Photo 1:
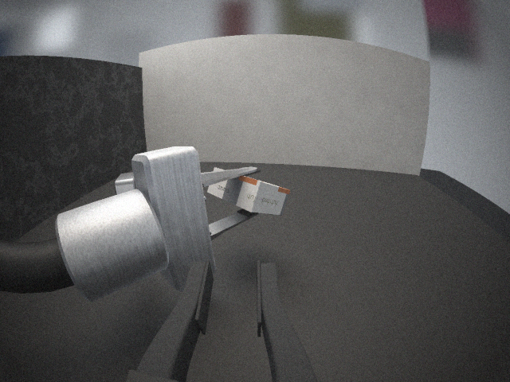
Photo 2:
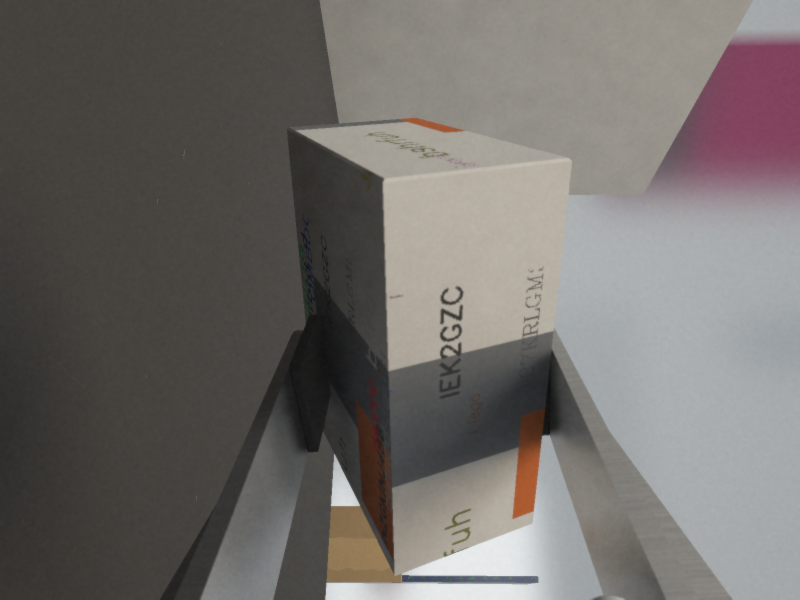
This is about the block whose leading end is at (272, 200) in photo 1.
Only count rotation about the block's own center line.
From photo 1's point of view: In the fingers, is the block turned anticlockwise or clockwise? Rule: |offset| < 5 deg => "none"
Clockwise

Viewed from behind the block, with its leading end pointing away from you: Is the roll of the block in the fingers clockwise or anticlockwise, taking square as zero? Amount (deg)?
Anticlockwise, 24 deg

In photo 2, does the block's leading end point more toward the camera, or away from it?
Away

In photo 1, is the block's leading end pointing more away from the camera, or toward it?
Toward
